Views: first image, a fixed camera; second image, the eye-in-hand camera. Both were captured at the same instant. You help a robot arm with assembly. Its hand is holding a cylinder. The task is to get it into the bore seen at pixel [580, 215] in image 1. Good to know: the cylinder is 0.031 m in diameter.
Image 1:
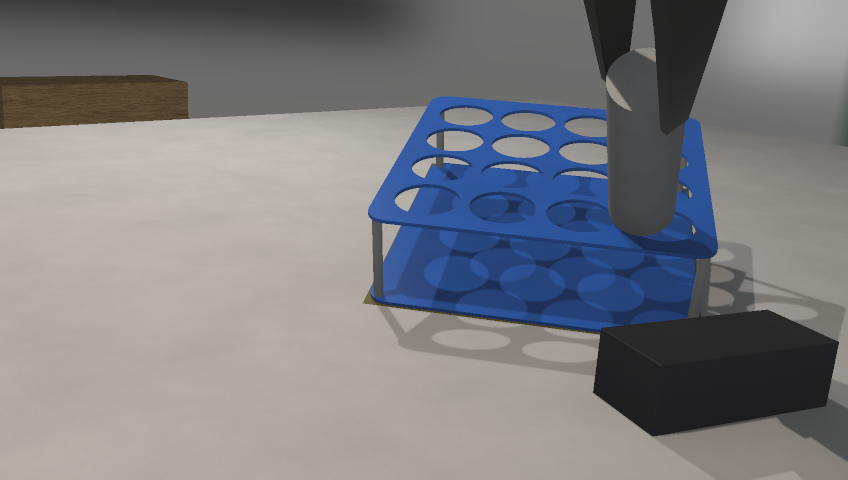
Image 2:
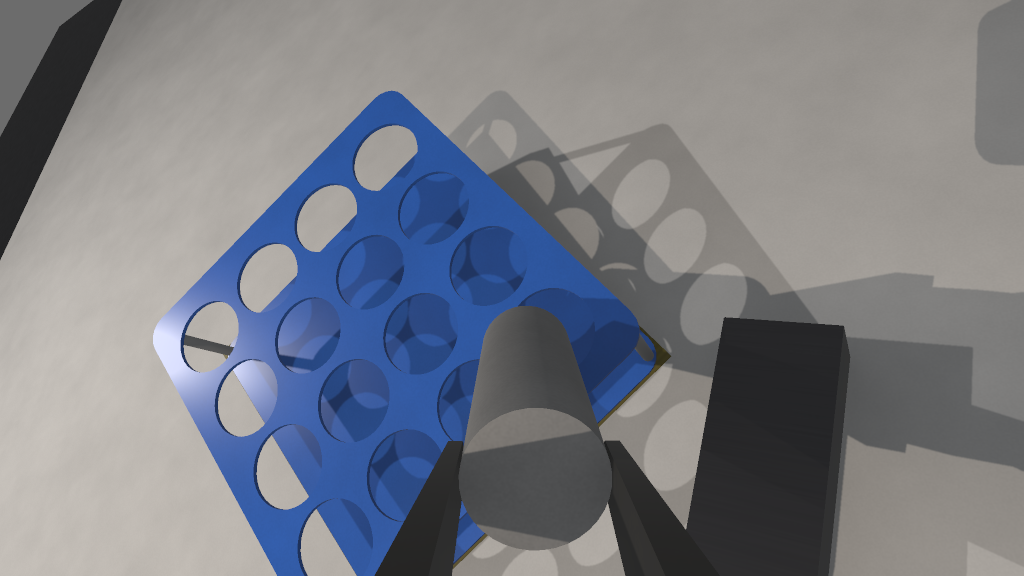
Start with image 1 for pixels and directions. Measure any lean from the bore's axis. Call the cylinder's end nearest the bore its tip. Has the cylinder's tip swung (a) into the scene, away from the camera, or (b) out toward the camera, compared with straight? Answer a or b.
a
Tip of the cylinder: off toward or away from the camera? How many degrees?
Away, 33°
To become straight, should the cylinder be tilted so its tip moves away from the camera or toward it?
It should be tilted so its tip moves toward the camera.
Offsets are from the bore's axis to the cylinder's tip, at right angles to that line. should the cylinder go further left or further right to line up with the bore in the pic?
further left
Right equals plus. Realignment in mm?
-28 mm
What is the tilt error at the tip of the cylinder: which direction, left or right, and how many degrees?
Right, 4°
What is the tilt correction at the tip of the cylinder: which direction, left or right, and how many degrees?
Left, 4°
